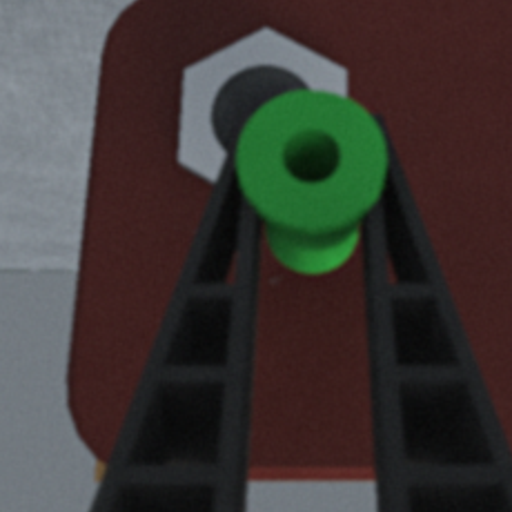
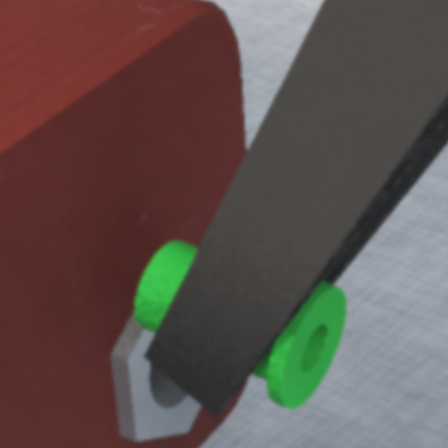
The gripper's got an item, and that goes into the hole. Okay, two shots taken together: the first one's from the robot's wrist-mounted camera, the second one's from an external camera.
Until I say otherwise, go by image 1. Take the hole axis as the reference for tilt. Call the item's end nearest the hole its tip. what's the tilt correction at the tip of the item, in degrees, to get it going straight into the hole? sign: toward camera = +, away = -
-7.2°
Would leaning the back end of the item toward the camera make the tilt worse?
No
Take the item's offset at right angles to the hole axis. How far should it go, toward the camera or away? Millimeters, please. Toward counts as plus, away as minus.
-16.8 mm
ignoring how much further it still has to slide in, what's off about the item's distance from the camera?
it's too close
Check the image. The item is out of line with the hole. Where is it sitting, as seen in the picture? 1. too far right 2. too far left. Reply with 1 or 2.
1
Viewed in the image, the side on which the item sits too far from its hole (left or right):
Right
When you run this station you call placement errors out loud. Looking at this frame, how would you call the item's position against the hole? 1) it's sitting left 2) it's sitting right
2
